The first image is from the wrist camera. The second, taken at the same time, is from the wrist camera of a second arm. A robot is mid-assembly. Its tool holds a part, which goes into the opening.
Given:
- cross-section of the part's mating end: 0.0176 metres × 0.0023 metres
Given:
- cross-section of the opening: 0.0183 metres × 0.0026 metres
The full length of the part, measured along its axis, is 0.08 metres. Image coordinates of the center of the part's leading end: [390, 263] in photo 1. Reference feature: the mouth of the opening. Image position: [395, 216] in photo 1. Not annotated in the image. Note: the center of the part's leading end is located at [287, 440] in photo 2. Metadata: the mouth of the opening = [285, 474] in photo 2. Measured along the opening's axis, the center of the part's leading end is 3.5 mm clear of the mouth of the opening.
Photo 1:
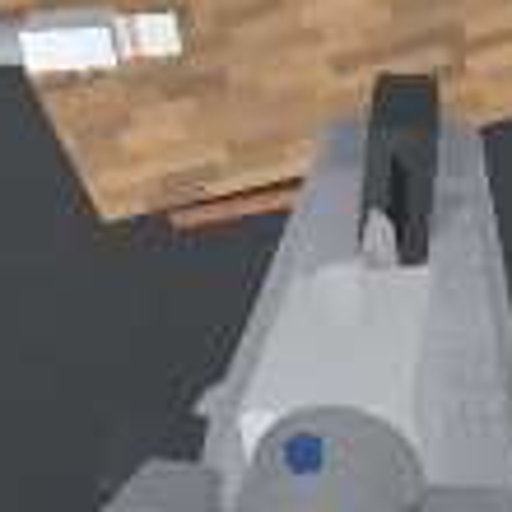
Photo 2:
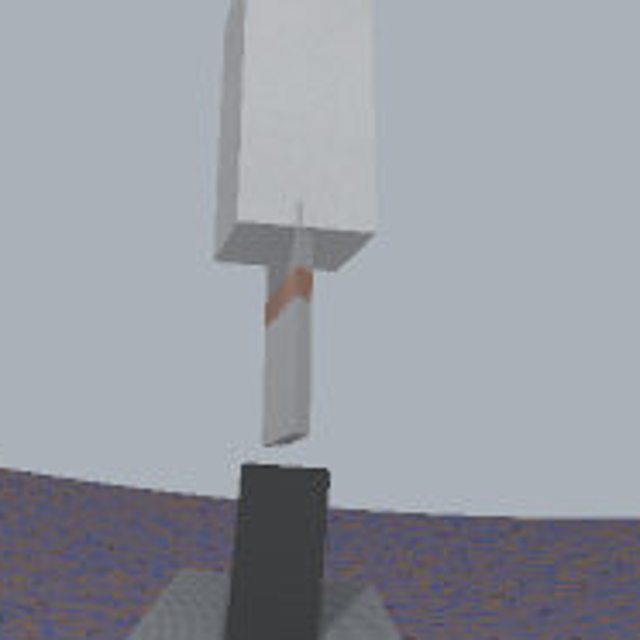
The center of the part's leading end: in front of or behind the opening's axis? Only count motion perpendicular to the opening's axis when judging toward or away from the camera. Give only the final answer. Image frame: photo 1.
Behind
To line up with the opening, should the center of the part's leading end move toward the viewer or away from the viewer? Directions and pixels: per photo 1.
Toward
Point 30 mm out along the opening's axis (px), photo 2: [303, 237]
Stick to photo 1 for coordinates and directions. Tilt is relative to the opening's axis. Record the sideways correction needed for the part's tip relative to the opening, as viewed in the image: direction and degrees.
Left, 3°
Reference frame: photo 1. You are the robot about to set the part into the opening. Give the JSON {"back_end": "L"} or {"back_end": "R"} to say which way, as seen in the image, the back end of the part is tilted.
{"back_end": "L"}
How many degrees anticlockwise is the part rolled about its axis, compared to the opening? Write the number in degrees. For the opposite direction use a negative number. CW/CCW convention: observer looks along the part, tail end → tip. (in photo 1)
+12
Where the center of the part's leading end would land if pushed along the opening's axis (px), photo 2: [284, 470]
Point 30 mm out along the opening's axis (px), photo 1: [388, 305]
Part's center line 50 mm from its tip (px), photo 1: [345, 445]
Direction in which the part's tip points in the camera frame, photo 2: [-0.03, 0.89, -0.45]
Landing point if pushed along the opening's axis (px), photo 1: [391, 254]
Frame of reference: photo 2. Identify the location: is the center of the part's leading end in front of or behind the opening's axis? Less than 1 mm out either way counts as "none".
In front
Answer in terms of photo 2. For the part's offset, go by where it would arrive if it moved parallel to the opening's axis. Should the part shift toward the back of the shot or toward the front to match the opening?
Toward the back
